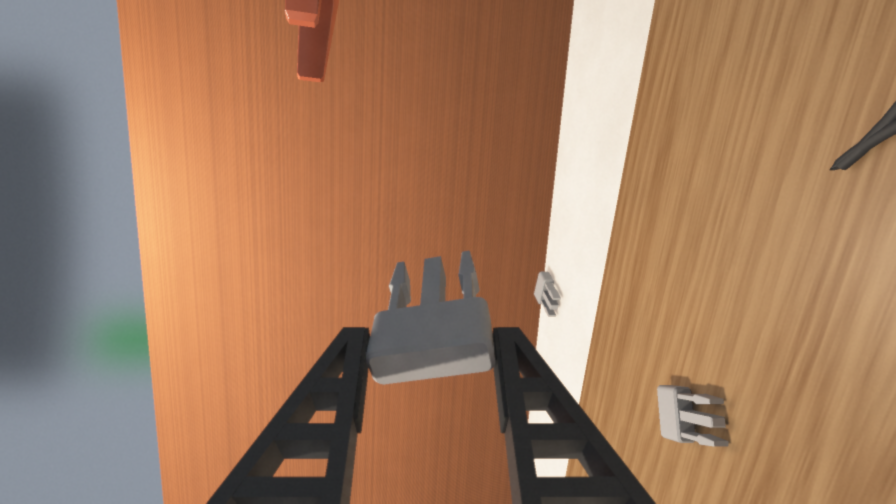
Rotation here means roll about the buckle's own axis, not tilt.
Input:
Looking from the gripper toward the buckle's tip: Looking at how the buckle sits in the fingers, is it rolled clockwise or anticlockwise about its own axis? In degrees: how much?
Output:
anticlockwise, 12.2°
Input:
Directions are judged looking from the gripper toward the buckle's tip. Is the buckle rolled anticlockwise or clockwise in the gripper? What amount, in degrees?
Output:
anticlockwise, 12.2°
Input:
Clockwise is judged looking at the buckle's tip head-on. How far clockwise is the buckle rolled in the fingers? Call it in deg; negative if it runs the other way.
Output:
12.2
